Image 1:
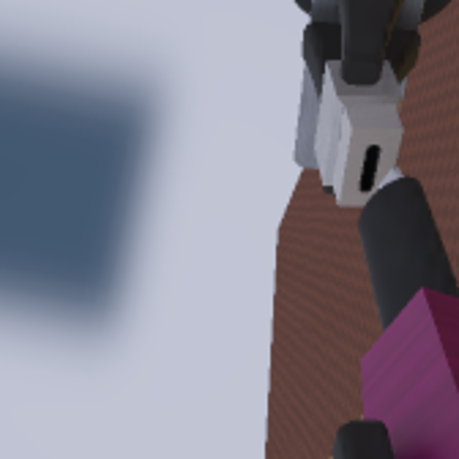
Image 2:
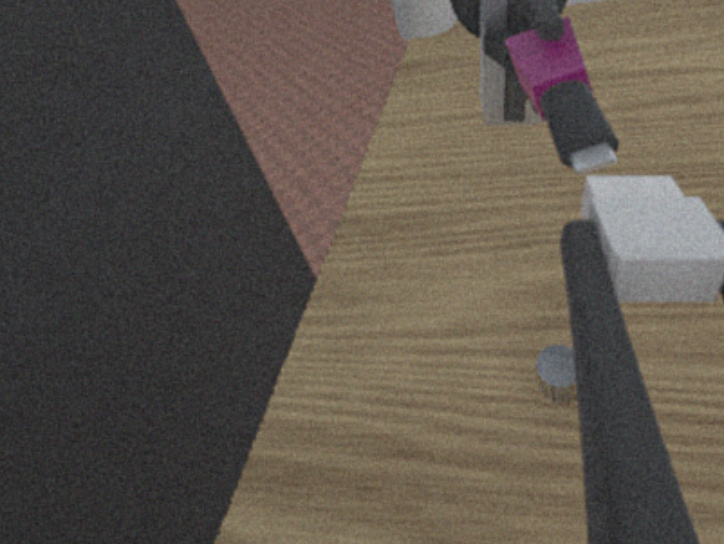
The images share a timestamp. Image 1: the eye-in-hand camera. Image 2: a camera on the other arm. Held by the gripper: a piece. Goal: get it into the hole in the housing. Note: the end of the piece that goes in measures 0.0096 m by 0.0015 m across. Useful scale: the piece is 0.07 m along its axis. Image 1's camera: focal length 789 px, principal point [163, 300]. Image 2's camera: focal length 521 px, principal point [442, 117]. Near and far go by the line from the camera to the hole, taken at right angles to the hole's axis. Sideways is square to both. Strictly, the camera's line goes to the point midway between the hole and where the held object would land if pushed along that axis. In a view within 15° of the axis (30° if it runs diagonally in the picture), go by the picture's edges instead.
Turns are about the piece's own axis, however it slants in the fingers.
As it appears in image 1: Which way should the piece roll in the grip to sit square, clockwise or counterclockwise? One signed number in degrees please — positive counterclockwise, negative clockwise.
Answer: 20

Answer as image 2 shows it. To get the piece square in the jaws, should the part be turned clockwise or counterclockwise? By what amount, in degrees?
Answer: 20 degrees clockwise

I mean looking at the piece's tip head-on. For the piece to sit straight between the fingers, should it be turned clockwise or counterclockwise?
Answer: Clockwise

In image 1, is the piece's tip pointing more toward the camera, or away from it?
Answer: Away
